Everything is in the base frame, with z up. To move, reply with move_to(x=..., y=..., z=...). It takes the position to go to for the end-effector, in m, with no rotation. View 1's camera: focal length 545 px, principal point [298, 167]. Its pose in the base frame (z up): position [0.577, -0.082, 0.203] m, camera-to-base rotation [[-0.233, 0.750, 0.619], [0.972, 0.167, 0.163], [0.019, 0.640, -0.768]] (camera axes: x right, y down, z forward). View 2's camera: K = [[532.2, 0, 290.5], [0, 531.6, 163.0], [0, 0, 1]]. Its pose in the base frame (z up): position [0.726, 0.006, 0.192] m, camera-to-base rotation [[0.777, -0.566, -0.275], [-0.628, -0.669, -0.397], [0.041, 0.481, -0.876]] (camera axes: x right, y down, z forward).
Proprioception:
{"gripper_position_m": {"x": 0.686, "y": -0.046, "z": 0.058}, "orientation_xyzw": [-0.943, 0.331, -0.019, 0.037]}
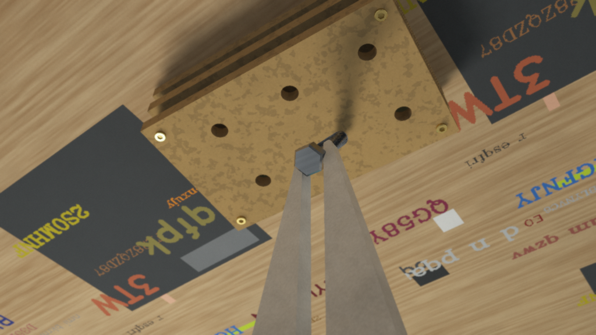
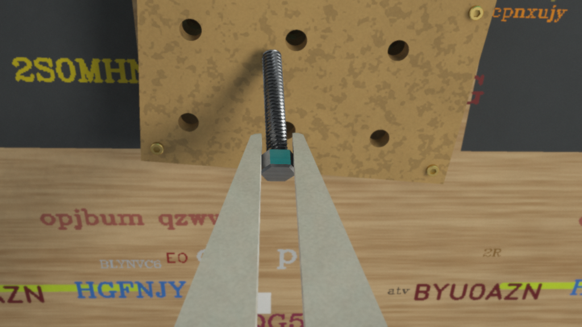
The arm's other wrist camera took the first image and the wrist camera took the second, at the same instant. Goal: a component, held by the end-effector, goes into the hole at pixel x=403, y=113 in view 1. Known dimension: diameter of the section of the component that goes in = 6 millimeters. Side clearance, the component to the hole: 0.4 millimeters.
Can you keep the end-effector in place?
move_to(x=0.686, y=-0.046, z=0.058)
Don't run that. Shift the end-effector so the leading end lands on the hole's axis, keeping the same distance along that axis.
move_to(x=0.672, y=-0.025, z=0.058)
